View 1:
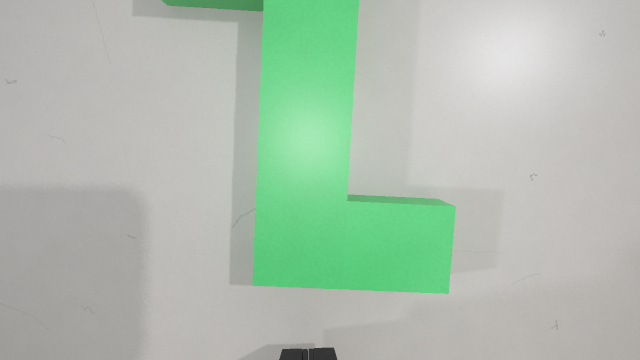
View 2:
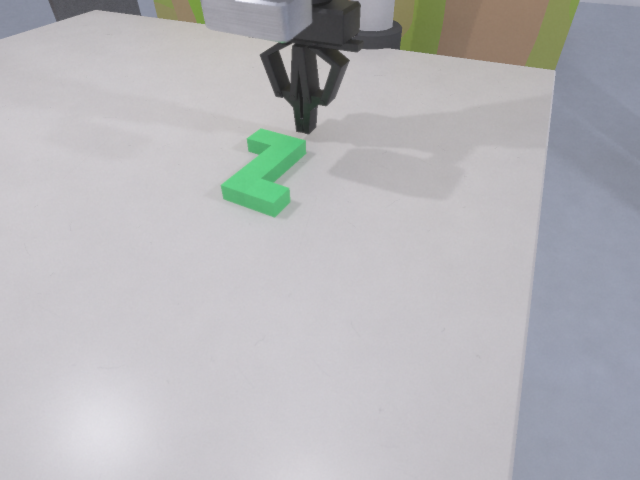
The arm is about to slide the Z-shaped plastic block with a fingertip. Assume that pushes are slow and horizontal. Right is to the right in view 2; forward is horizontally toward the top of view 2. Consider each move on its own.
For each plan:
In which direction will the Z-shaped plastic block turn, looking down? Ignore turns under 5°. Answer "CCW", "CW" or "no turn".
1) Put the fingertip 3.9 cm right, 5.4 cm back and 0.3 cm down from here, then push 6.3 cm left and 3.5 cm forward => CCW
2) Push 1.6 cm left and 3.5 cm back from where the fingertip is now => no turn
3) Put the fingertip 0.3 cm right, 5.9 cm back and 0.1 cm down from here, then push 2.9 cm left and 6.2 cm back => CW
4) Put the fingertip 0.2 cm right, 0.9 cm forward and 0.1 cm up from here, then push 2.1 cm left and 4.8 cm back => no turn
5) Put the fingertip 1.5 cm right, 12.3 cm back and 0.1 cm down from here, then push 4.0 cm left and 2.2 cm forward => CW
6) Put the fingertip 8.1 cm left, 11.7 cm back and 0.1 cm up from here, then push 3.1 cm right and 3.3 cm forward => no turn
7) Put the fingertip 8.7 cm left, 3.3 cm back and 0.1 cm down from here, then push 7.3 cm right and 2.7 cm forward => CW
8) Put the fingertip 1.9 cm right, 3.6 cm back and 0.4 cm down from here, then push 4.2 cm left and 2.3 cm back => CCW
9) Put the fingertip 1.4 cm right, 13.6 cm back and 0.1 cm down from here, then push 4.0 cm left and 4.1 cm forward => CW
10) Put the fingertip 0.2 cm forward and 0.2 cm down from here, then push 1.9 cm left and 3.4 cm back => no turn
